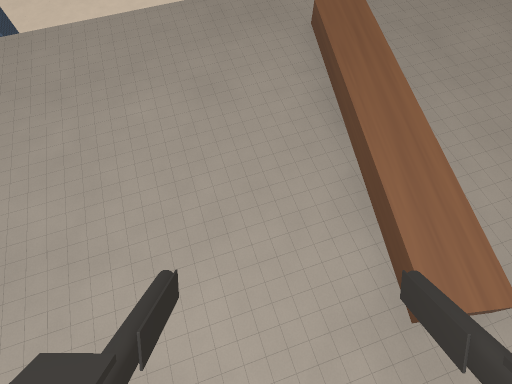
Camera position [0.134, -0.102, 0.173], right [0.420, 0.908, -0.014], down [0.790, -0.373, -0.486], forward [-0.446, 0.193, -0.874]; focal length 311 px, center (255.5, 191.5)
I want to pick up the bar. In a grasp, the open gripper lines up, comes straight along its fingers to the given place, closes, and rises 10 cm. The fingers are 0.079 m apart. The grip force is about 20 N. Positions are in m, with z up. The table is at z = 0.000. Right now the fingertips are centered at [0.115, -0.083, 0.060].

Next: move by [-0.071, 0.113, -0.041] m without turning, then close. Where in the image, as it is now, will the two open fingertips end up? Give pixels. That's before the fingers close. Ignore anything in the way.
[327, 120] and [450, 119]

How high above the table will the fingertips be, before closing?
0.020 m

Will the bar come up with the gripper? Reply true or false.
true

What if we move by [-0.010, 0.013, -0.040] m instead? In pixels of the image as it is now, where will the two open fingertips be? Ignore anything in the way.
[216, 272] and [377, 272]

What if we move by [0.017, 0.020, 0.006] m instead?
[247, 302] and [490, 303]

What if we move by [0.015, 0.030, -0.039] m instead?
[269, 305] and [441, 305]

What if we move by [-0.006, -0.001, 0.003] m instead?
[167, 267] and [389, 267]

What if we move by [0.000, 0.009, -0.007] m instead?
[204, 278] and [412, 278]

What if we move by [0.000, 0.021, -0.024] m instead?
[237, 275] and [418, 275]
